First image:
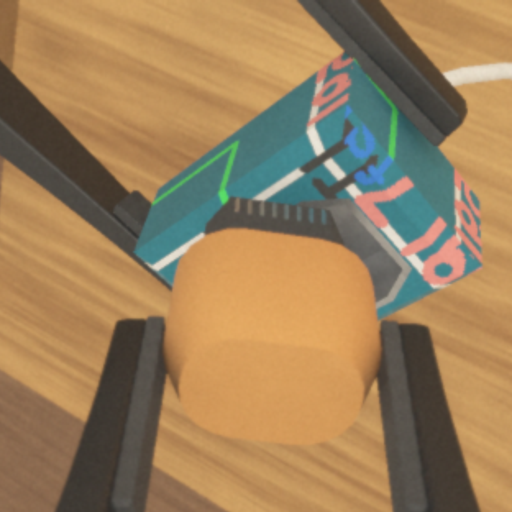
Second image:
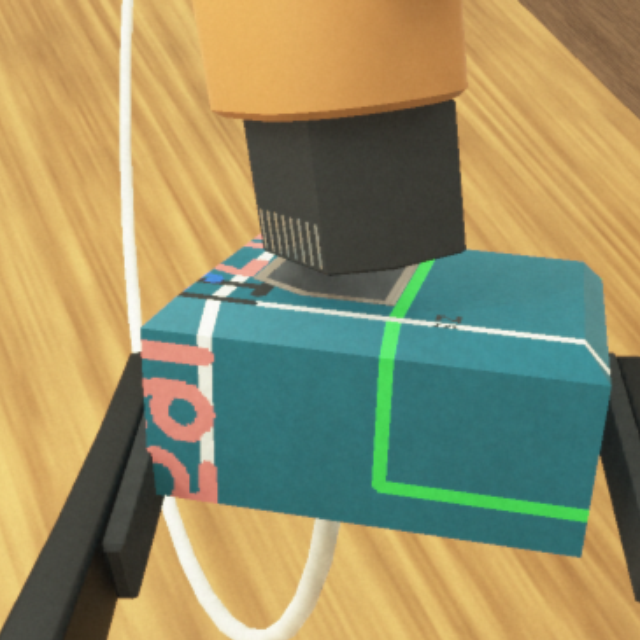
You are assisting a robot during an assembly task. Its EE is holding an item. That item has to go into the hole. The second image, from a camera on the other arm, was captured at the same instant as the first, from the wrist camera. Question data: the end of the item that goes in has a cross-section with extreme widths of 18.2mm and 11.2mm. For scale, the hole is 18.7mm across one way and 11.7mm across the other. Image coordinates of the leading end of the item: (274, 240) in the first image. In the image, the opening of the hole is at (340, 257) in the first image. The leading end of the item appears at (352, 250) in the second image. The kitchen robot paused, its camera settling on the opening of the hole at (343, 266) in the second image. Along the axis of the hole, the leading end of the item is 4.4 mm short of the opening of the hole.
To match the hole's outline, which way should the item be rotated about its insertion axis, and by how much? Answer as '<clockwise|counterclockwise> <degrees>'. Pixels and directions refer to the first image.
clockwise 40.7
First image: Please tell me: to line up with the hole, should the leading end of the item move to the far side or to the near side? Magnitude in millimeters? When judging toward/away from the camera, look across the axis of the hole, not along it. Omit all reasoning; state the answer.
far side, 4.6 mm
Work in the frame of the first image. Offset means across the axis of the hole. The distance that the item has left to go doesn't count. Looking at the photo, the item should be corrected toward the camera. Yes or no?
No
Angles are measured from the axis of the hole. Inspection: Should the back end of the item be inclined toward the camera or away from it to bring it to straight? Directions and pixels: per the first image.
The back end should be inclined 7.1° away from the camera.
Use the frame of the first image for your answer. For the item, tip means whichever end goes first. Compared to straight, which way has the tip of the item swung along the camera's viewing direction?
Away from the camera
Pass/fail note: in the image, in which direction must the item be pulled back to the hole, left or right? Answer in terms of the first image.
Right
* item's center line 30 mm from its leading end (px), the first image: (271, 391)
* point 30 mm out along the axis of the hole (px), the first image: (318, 421)
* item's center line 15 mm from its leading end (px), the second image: (330, 65)
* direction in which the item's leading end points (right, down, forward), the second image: [0.10, 0.91, 0.40]
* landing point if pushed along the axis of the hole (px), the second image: (350, 299)
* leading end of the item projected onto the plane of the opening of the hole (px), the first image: (278, 219)
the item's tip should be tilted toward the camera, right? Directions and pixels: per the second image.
no
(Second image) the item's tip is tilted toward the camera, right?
yes
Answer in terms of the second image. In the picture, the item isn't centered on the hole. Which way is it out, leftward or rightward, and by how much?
Rightward, 0.8 mm
